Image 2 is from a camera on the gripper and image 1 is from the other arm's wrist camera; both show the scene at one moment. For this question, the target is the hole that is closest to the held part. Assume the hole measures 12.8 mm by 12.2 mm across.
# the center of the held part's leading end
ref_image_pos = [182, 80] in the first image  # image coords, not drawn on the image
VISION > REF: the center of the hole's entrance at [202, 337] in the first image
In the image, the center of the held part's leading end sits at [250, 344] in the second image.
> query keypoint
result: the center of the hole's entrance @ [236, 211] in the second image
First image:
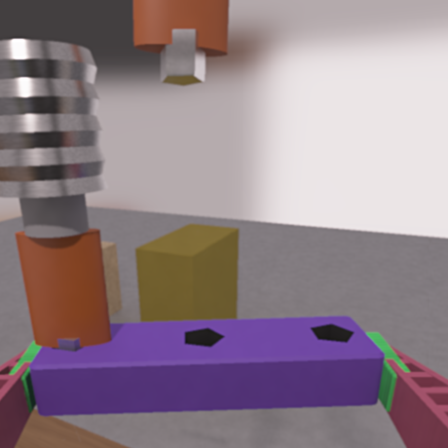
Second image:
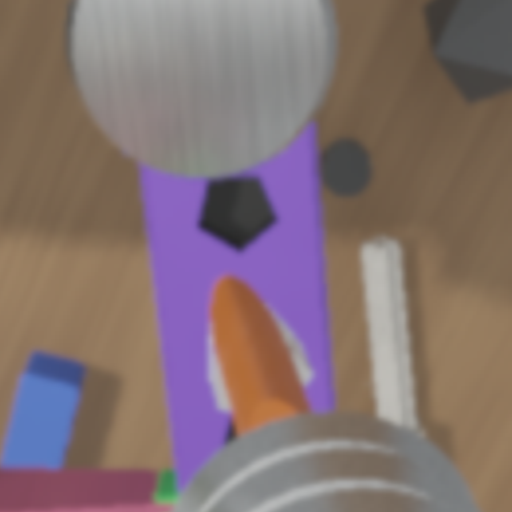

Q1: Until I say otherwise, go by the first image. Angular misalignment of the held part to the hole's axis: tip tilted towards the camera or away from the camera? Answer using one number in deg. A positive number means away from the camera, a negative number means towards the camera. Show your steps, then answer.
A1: If it were straight, the held part would be seen about 96° from end-on
It's seen about 103° from end-on
Its tail end leans 103 - 96 = 7° away from the camera, so its tip points towards the camera
So: -7
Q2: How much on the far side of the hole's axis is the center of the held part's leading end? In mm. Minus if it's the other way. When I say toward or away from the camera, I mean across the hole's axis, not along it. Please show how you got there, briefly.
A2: The first image: tip at [182, 80], hole at [202, 337]
The second image: tip at [250, 344], hole at [236, 211]
Let g be the gap along the axis, d the offset away from the first image's camera, and s the offset to the right in the first image
s ≈ -3.8 mm
In the first image it looks 62.3 mm out along the axis: 0.89 g + 0.46 d + 0.01 s = 62.3
In the second image it looks 1.7 mm across the axis (right is positive): 1.0 d + 0.08 s = 1.7
Solving: g = 69.0 mm, d = 2.0 mm
So: 2.0
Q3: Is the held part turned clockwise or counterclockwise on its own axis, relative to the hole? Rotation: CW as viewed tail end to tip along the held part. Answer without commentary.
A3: Counterclockwise
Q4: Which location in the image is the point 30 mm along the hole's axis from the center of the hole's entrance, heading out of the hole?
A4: [200, 238]
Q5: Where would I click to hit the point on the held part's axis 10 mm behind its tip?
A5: [182, 34]
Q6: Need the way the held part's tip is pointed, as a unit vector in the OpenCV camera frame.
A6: [-0.01, 0.97, 0.24]
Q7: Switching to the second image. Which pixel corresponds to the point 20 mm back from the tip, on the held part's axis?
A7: [274, 417]
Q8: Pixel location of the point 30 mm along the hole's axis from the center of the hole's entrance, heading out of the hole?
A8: [235, 271]
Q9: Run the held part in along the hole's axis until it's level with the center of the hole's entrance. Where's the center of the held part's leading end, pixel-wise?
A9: [247, 186]
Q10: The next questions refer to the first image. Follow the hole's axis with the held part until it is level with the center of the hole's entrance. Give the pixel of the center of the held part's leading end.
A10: [190, 334]
